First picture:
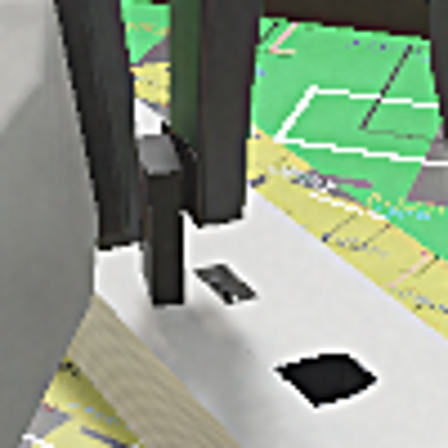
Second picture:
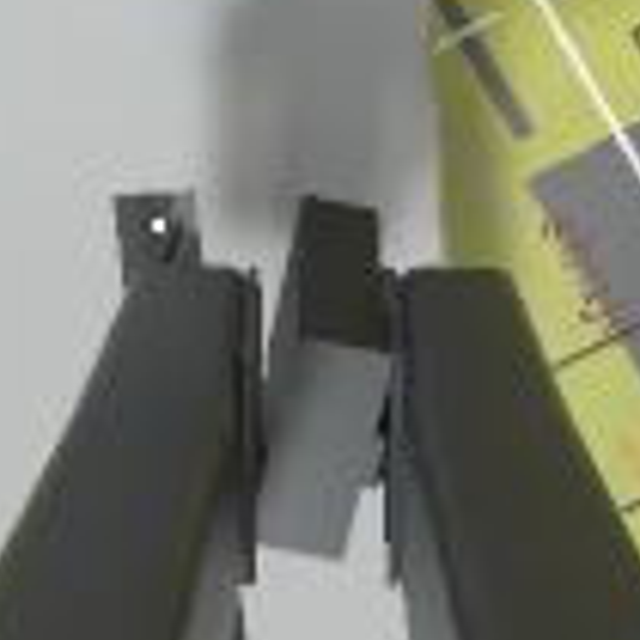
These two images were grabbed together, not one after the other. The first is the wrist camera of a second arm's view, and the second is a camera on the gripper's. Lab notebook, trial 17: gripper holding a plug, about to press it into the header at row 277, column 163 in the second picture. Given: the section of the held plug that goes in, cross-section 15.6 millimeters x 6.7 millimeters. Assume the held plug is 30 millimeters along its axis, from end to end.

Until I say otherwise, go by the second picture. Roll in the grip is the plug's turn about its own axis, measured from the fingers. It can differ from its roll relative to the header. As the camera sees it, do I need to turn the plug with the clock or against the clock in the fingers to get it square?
against
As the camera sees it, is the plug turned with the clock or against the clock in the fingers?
with
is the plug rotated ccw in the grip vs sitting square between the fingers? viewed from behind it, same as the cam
no
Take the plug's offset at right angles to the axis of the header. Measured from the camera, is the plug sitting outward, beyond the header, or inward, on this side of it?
Inward
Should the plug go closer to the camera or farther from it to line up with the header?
Farther
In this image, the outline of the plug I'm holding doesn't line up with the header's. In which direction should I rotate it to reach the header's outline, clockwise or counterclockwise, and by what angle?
Counterclockwise, 17°.
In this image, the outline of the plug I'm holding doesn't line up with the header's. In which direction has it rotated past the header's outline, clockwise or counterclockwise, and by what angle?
Clockwise, 17°.
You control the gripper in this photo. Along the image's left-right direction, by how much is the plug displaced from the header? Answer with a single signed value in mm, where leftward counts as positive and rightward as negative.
-13.7 mm
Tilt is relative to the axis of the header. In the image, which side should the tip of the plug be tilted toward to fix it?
Right
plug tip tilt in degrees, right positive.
-3
